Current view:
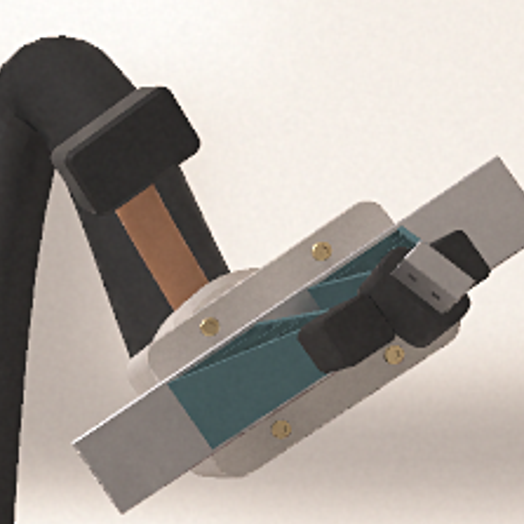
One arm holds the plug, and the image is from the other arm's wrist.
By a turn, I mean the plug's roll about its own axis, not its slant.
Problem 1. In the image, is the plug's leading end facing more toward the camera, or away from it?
toward

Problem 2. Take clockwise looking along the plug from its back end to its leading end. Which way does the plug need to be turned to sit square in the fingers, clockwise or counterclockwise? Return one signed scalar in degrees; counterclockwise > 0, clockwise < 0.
14

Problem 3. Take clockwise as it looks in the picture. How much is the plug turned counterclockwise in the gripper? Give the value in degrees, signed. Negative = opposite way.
14

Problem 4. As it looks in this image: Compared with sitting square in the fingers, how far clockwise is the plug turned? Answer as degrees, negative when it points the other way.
-14

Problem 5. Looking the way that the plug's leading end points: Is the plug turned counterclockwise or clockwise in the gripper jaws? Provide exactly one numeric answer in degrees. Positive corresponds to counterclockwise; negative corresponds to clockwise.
-14
